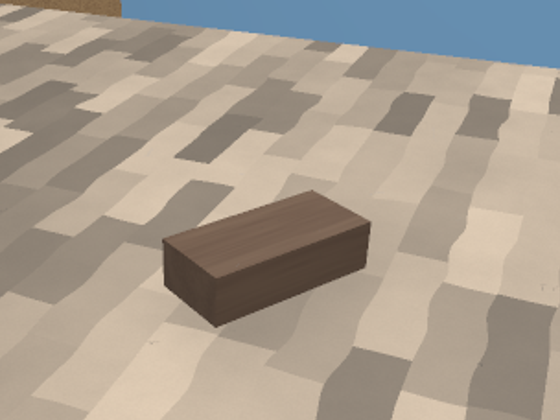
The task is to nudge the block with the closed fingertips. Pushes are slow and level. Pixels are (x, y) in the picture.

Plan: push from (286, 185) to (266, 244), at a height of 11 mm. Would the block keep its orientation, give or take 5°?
No.
